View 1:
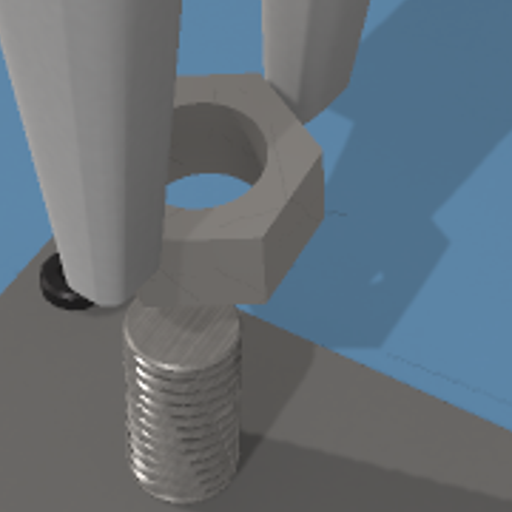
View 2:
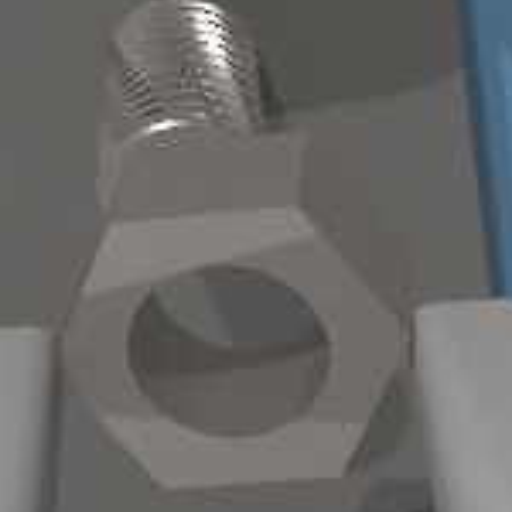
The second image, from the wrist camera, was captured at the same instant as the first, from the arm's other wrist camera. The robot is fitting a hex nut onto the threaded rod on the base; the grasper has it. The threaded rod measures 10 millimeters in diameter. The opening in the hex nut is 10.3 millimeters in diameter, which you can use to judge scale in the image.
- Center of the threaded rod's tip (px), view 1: [182, 323]
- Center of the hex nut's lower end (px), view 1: [206, 224]
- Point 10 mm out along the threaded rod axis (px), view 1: [182, 238]
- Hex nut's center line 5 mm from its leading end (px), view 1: [202, 184]
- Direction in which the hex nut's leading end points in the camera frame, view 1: [0.07, 0.59, 0.80]
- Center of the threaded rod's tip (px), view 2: [183, 197]
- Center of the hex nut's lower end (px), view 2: [243, 269]
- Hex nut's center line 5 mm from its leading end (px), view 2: [234, 317]
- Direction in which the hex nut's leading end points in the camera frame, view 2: [0.11, -0.49, 0.86]
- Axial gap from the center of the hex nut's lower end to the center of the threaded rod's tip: 8.9 mm
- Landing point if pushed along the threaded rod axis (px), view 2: [238, 192]
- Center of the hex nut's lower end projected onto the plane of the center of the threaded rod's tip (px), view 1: [205, 299]
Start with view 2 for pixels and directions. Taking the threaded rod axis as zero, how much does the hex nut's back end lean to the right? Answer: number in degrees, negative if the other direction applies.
-7
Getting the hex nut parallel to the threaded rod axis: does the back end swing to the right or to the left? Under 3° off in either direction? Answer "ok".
Right
